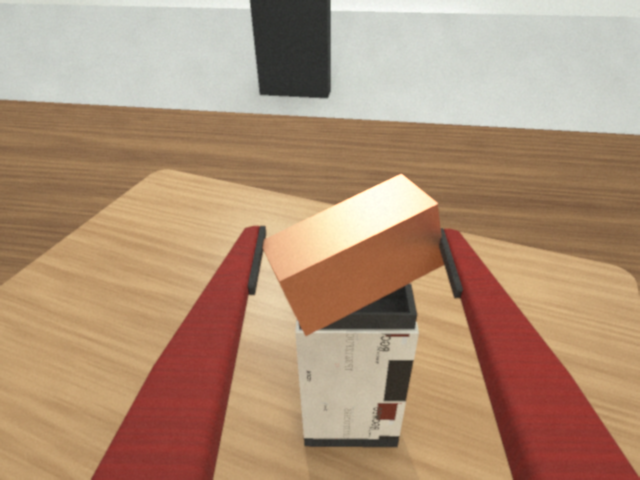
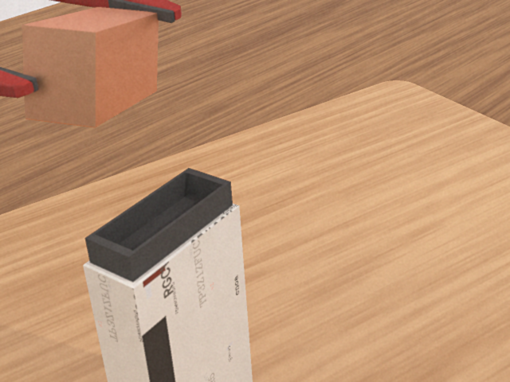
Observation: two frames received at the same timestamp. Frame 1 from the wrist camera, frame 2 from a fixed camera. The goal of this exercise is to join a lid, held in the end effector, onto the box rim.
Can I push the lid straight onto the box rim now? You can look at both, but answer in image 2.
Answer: Not yet. Tilt the lid's tail end 9° to the left and 11° toward the viewer, pivoting on its lower end. Roll it 24° clockwise, as seen from its tail end. Shift the lid 16 mm to the right and 17 mm toward the viewer. Then guide it straight on.
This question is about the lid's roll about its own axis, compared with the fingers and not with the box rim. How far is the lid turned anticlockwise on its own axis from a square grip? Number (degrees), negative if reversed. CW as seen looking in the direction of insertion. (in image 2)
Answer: 24
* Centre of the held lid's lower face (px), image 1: [362, 281]
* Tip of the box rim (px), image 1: [356, 298]
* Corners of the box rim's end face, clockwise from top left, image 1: [300, 283], [411, 283], [417, 314], [297, 314]
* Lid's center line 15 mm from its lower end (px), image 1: [354, 251]
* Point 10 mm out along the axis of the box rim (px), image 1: [357, 282]
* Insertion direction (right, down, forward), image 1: [0.02, 0.77, 0.63]
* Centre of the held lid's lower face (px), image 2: [96, 104]
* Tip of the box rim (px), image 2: [161, 208]
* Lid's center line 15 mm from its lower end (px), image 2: [96, 58]
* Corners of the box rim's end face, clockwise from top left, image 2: [84, 237], [188, 167], [230, 181], [128, 257]
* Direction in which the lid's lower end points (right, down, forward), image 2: [-0.07, 0.94, 0.33]
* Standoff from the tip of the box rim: 33 mm
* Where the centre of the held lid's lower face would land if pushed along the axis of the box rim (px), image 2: [112, 190]
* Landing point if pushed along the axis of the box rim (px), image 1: [359, 339]
